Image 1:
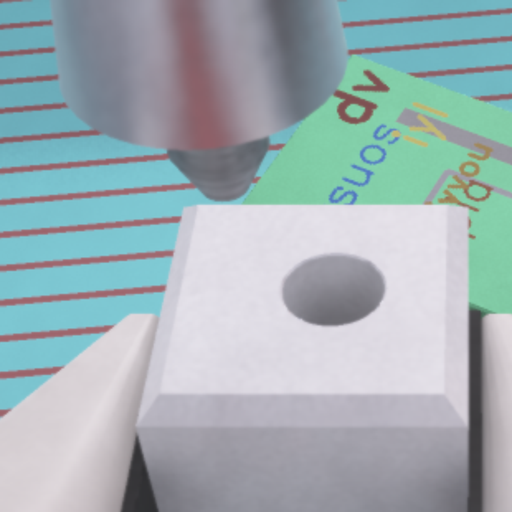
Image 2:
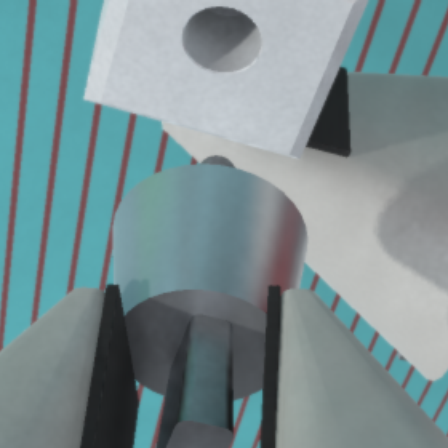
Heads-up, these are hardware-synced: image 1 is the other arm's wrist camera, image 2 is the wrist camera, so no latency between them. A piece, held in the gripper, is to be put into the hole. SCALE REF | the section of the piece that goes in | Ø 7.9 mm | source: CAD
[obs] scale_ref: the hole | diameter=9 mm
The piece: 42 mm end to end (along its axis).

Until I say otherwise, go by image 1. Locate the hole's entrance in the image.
[333, 288]

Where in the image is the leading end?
[225, 186]

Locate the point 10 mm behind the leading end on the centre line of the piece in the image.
[207, 79]

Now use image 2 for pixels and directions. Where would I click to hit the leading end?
[217, 168]

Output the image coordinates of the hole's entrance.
[222, 41]

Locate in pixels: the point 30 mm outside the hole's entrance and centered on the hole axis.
[204, 219]

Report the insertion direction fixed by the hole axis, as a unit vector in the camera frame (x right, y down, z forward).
[-0.01, -0.76, 0.65]

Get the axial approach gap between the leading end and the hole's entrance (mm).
13

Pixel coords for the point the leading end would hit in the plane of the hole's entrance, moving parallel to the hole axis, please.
[224, 95]

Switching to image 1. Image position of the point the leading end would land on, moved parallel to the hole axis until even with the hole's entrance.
[245, 307]

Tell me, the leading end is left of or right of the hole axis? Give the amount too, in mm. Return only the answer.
8 mm left

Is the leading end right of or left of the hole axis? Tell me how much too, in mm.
8 mm left

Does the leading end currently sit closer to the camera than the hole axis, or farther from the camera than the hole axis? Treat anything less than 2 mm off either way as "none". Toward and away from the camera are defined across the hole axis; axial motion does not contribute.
none

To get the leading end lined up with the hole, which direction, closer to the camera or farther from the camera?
farther

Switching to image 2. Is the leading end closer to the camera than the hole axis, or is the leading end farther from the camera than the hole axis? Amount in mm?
8 mm farther

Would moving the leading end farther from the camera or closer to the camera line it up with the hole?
closer
